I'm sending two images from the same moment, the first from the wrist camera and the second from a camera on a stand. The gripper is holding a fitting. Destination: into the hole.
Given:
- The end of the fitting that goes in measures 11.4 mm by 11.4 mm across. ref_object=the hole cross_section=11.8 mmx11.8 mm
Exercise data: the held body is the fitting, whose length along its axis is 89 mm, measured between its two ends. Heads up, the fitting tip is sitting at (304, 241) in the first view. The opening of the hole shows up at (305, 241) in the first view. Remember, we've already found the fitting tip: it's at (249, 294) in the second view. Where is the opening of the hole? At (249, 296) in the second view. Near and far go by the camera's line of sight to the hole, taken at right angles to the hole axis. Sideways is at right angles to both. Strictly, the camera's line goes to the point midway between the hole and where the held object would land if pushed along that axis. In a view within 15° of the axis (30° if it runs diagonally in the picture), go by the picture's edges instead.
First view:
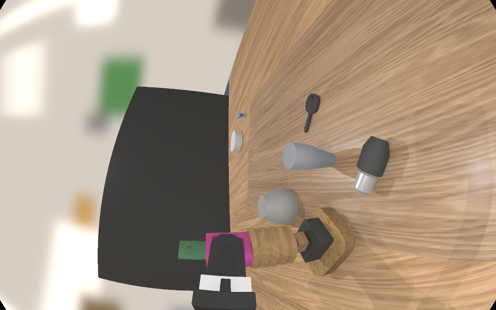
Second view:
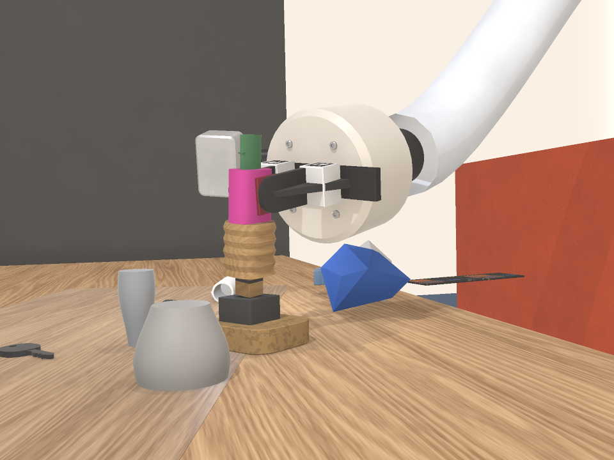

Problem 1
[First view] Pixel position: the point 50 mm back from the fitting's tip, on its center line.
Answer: (236, 249)

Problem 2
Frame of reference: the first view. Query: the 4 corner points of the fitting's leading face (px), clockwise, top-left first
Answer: (303, 231), (309, 242), (304, 251), (299, 240)

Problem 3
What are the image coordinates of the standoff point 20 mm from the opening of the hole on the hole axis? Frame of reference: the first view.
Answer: (282, 244)

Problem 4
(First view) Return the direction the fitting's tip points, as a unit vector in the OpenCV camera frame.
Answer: [0.98, 0.01, 0.17]

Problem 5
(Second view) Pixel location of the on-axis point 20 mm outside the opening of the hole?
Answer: (248, 260)

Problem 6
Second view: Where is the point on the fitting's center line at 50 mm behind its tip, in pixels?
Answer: (250, 205)

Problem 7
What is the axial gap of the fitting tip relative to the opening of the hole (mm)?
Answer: 1.2 mm

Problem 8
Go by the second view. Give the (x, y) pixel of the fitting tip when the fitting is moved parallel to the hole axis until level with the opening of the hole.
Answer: (249, 296)

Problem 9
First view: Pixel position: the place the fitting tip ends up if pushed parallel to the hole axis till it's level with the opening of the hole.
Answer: (305, 241)

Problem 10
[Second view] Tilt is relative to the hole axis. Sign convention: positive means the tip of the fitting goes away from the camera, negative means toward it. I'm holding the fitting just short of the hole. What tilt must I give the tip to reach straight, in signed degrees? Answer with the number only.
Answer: -8

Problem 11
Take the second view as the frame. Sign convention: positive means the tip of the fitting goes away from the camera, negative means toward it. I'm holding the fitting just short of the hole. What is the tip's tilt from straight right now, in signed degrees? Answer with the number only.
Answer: 8

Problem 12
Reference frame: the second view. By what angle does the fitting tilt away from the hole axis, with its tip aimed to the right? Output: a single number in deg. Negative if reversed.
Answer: -2

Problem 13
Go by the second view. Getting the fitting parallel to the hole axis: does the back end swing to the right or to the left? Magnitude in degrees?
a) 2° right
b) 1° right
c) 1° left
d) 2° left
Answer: d
